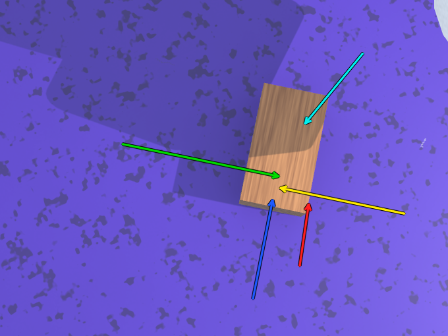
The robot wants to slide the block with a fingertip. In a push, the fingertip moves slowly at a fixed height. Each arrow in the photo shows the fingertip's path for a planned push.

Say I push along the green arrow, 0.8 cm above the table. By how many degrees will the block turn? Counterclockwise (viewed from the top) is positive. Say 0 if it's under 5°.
33
